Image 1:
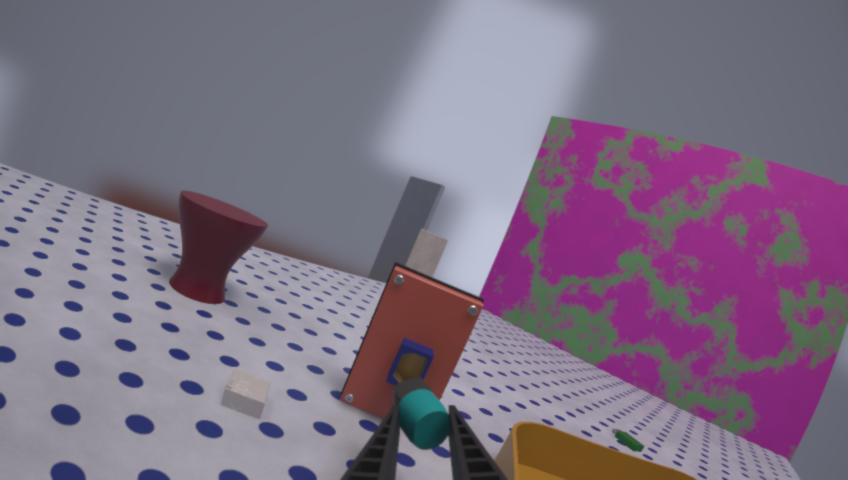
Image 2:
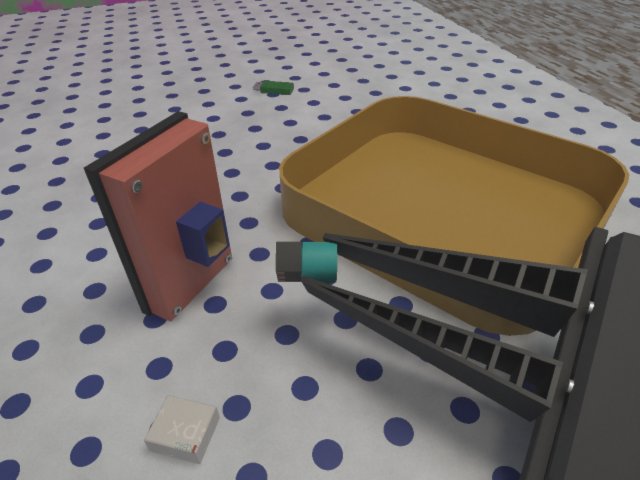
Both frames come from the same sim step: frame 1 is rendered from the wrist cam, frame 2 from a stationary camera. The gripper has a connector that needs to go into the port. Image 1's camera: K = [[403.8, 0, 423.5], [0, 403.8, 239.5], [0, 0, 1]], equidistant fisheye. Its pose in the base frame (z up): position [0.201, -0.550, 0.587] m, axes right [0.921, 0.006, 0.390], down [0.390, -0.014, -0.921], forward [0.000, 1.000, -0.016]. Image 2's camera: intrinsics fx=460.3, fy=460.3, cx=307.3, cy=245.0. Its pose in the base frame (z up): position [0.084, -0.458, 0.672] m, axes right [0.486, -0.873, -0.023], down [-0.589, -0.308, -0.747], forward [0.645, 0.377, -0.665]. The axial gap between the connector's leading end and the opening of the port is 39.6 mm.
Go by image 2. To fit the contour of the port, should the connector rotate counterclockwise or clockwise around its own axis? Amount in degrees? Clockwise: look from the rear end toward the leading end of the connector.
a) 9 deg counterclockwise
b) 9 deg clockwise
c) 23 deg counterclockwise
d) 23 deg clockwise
d

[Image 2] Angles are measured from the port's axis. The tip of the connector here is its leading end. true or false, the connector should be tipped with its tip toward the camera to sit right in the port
false

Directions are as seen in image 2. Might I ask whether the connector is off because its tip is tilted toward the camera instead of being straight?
Yes

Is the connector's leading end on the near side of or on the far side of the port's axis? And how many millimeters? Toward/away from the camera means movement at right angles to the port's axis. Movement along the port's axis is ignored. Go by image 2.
0.8 mm to the far side

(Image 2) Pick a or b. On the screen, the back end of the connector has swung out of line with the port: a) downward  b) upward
b
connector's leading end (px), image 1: (405, 396)
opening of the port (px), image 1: (409, 369)
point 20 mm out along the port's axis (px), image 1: (408, 381)
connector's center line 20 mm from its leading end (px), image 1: (422, 418)
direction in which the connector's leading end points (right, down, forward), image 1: [-0.43, -0.21, 0.88]
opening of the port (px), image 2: (215, 238)
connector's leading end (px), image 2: (277, 263)
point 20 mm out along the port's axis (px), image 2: (245, 250)
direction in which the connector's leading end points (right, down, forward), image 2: [-1.00, 0.00, 0.02]
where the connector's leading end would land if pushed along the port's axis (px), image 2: (216, 240)
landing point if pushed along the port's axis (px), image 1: (409, 371)

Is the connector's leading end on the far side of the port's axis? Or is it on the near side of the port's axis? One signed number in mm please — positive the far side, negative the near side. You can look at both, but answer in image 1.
1.0
